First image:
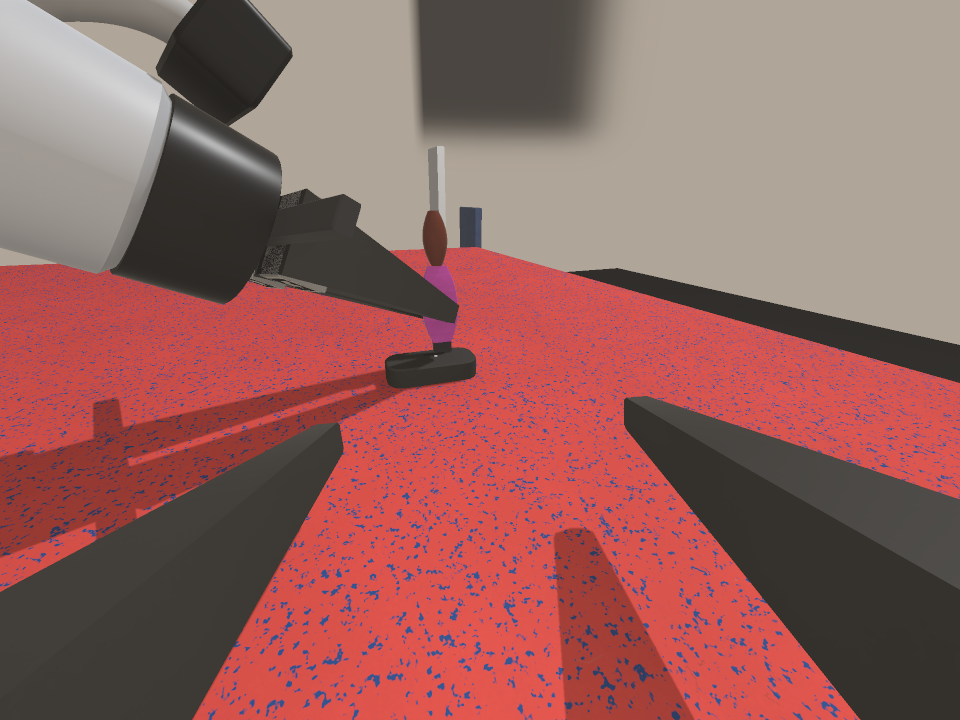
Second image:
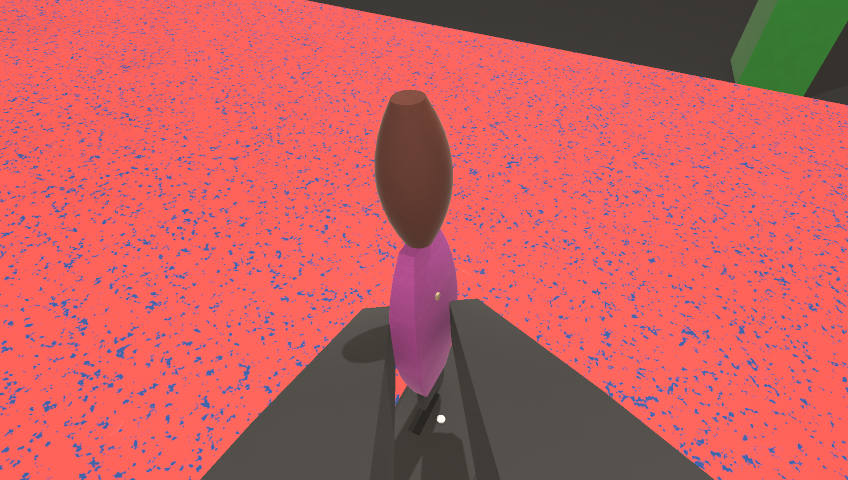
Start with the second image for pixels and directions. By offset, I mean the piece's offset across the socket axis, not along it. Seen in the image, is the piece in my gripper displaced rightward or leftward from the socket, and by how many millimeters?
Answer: Rightward, 1.2 mm
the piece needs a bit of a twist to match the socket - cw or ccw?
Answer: ccw
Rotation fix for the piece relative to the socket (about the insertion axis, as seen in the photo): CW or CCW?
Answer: CCW
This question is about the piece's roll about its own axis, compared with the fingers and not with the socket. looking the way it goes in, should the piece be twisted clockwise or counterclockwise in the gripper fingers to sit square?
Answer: counterclockwise
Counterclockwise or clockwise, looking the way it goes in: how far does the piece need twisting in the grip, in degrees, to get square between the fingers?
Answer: counterclockwise, 31 degrees
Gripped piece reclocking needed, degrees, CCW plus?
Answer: +31°
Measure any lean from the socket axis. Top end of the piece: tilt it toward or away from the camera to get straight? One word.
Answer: toward
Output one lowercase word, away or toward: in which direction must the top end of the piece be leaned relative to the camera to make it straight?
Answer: toward
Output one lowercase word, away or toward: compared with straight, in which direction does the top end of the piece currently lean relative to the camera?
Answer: away
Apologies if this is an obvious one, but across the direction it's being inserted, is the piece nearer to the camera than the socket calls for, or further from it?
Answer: further
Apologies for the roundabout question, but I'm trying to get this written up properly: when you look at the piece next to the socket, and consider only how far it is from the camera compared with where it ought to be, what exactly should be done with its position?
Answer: Move it closer to the camera
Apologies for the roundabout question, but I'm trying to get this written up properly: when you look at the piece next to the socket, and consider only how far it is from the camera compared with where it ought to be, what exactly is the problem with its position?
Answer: It's too far from the camera
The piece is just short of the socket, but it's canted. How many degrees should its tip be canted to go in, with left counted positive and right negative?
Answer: +7°
